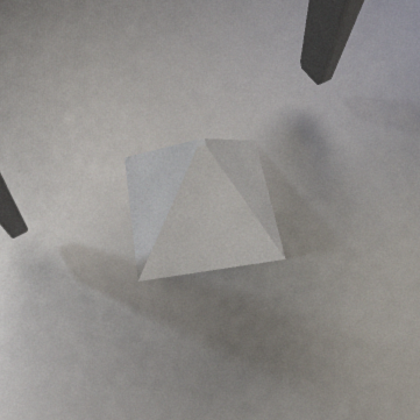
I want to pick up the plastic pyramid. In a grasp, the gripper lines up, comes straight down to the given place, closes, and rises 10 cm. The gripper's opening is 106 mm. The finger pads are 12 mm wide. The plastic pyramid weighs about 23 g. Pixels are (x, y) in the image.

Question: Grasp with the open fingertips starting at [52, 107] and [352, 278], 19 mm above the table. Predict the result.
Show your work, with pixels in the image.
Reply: Way in: clear.
The fingers overlap it by 16 mm from their tips.
They meet a corner or a slope.
That's too steep for friction to hold.
Answer: It slips out of the fingers as they lift.
